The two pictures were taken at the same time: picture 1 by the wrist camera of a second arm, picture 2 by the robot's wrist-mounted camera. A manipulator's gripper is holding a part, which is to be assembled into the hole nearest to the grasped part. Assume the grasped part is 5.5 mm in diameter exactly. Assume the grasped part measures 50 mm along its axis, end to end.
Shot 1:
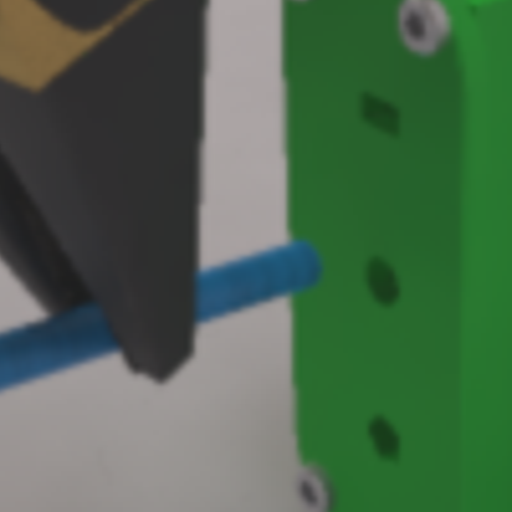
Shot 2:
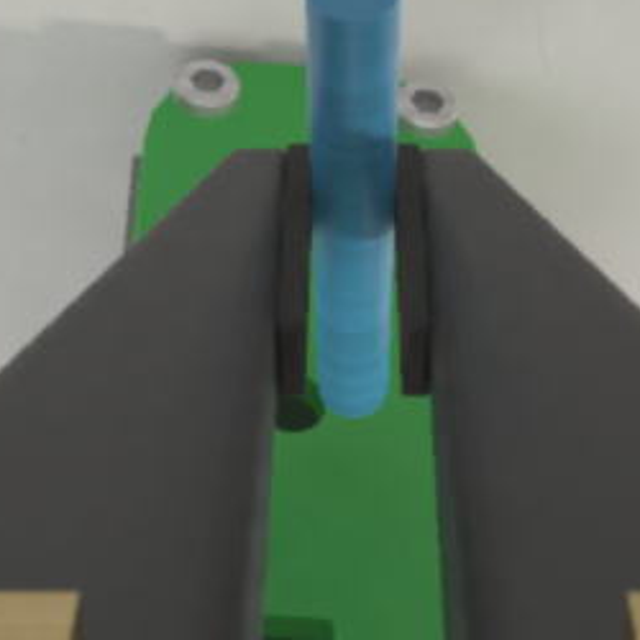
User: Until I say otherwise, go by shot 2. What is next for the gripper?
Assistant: Tilt the part's rear end 7 deg right and 10 deg away from the camera, pivoting on its tip. Move the part 4.5 mm left and 2.6 mm away from the camera. Then push it straight in.
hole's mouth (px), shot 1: (381, 281)
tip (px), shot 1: (303, 263)
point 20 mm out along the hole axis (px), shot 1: (237, 339)
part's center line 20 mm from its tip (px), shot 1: (170, 306)
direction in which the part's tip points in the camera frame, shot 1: [0.69, -0.13, 0.71]
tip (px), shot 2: (353, 385)
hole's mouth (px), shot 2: (290, 401)
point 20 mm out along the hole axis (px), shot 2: (325, 250)
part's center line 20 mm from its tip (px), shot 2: (353, 255)
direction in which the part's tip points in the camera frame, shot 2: [0.00, 0.61, 0.79]
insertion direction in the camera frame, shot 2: [-0.15, 0.71, 0.69]
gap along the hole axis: 8.0 mm
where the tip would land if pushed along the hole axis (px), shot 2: (338, 441)
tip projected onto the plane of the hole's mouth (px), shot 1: (359, 242)
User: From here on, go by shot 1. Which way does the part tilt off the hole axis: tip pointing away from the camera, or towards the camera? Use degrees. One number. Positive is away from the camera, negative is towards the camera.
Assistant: +12
